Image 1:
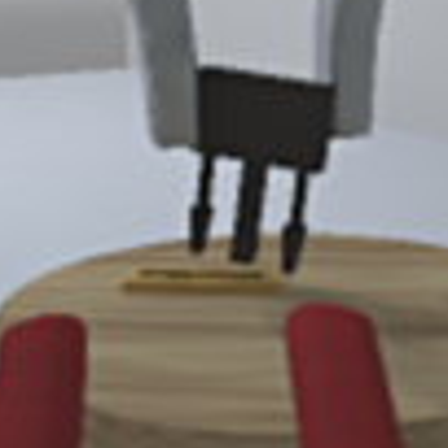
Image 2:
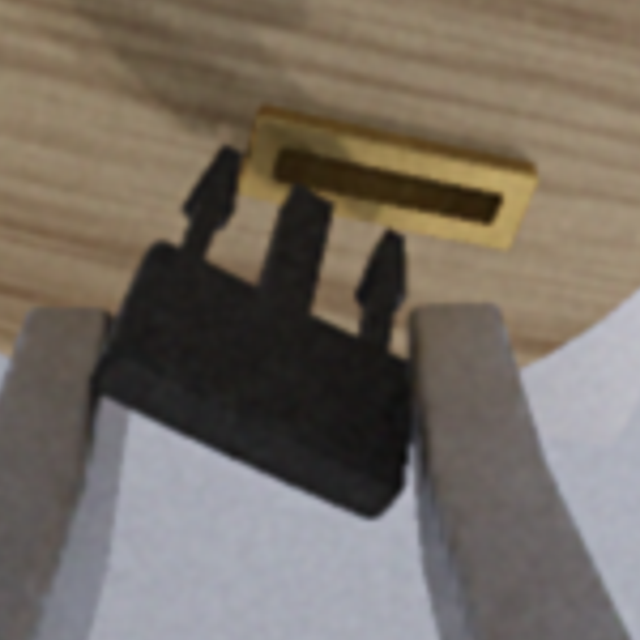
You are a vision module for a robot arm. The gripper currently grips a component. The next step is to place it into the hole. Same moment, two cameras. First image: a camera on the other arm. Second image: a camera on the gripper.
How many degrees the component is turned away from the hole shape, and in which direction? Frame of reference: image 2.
12° clockwise
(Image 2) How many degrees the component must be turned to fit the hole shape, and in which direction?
12° counterclockwise
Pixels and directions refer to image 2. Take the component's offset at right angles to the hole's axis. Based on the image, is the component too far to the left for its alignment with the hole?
Yes
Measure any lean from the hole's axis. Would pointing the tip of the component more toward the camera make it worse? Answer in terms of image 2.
No
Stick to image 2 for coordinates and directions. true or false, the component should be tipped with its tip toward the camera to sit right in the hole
true
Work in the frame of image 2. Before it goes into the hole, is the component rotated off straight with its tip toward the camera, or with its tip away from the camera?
It's rotated with its tip away from the camera.
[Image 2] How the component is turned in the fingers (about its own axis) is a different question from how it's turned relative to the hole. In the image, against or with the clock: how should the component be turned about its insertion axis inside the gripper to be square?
against the clock
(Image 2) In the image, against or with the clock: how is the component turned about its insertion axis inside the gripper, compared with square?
with the clock
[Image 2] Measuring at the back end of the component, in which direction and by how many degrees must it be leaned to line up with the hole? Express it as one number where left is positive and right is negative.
-7°
